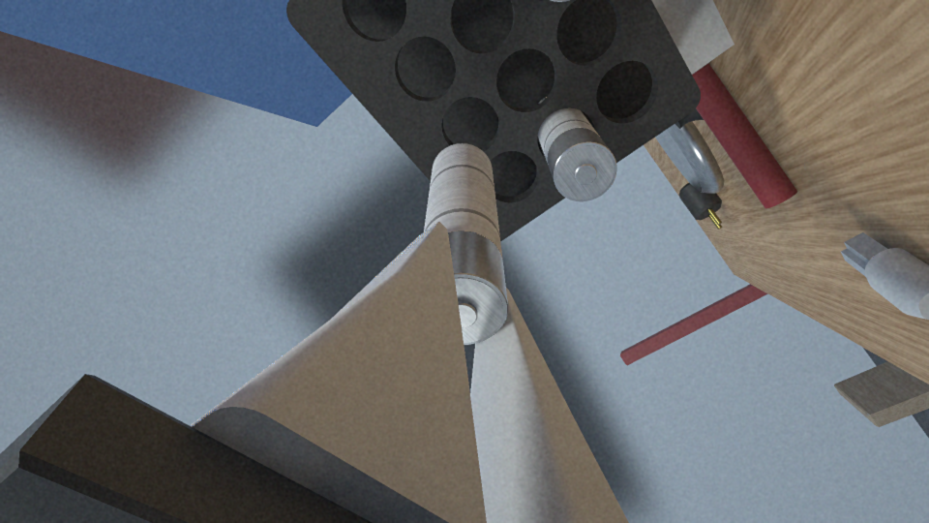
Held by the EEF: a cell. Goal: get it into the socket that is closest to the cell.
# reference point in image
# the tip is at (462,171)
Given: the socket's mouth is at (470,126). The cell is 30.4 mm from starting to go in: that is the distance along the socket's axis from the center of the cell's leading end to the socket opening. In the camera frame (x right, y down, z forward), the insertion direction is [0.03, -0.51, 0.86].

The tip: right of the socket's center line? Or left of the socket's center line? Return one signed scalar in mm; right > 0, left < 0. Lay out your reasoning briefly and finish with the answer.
Tip at (462,171), socket at (470,126)
Gap along the axis ≈ 30.4 mm
Pushed straight in, it lands at (465,142)
Its miss has a component of 4.1 px left
Scale that way ≈ 2.8 px/mm
Offset = 4.1 / 2.8 = 1.5 mm
Final answer: -1.5
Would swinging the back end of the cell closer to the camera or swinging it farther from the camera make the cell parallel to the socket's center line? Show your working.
If it were straight, the cell would be seen about 20° from end-on
It's seen about 24° from end-on
Its back end leans 24 - 20 = 4° farther from the camera, so its tip points closer to the camera
Final answer: Closer
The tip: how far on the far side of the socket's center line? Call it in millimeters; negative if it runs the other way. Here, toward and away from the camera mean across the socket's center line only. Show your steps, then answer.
Tip at (462,171), socket at (470,126)
Gap along the axis ≈ 30.4 mm
Pushed straight in, it lands at (465,142)
Its miss has a component of 15.8 px farther from the camera
Scale that way ≈ 2.79 px/mm
Offset = 15.8 / 2.79 = 5.7 mm
Final answer: +5.7
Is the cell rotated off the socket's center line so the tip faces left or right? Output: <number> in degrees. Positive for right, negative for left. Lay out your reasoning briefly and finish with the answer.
Tip at (462,171)
50 mm back along its center line: (461,267)
If it were straight, that would be at (454,253)
The difference has a component of 8.1 px right
At about 4.61 px/mm, that's 8.1 / 4.61 = 1.8 mm
Its back end leans asin(1.8 / 50) = 2° that way, so its tip points left
Final answer: -2
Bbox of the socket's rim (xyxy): [441, 96, 499, 154]
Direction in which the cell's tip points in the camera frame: [0.00, -0.57, 0.82]
